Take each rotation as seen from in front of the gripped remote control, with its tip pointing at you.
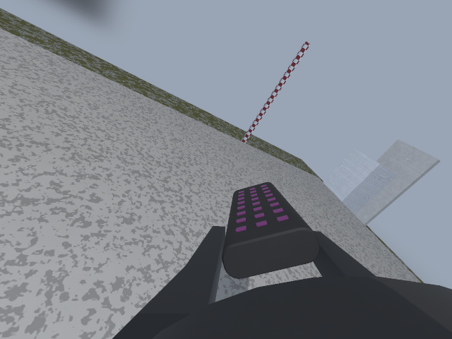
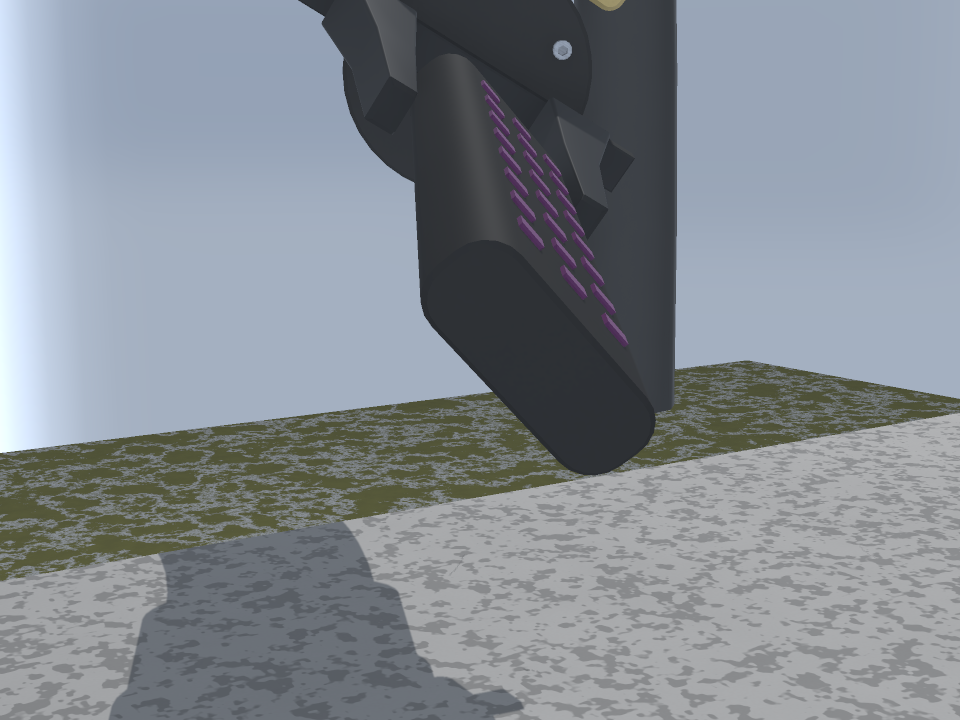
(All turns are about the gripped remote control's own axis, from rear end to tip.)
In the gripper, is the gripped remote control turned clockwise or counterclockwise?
Clockwise

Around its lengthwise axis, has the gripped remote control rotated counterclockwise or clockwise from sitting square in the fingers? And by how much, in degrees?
Clockwise, 18°
